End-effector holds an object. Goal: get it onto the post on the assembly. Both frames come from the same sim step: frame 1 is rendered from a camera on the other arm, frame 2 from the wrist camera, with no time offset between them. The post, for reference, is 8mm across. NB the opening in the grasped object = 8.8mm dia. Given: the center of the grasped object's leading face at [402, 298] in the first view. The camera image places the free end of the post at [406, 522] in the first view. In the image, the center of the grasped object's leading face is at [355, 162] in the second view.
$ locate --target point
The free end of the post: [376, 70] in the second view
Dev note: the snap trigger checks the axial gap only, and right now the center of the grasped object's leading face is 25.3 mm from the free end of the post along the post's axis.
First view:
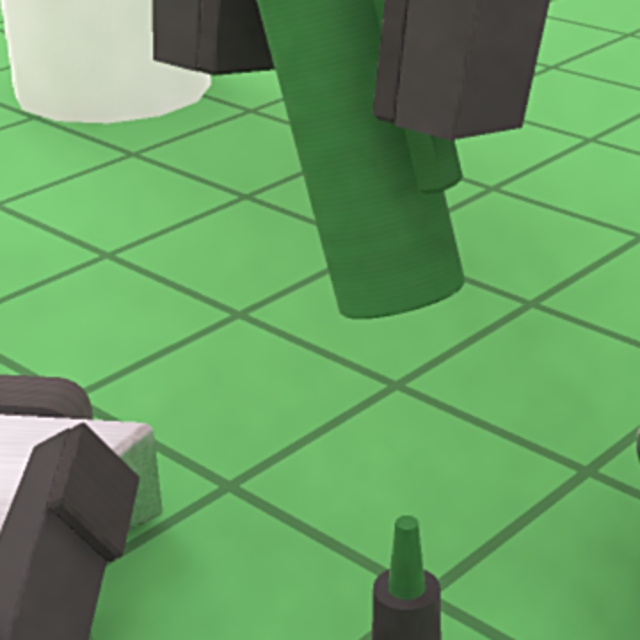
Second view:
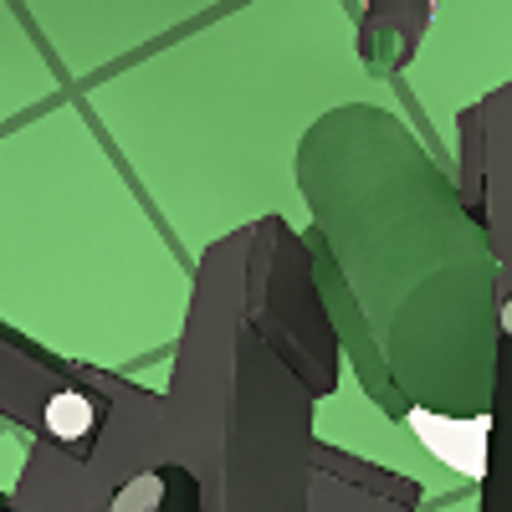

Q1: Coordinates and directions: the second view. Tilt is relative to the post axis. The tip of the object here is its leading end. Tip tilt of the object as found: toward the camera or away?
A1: As found, the tip is tilted 14° away from the camera.
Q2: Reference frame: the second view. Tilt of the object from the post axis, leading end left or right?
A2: left
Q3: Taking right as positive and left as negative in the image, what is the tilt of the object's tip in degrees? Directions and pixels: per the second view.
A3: -14°
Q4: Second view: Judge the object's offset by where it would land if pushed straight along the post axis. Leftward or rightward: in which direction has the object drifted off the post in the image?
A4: Rightward
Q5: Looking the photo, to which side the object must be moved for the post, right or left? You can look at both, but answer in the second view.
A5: Left
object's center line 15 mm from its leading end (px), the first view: [363, 142]
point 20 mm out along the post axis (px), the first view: [407, 354]
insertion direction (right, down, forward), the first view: [0.01, 0.86, 0.52]
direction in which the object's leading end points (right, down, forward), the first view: [0.24, 0.93, 0.27]
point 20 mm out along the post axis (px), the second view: [350, 140]
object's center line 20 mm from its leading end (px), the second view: [394, 223]
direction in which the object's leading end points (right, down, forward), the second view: [-0.19, -0.33, 0.92]
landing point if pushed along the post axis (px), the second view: [388, 70]
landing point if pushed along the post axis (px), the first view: [402, 515]
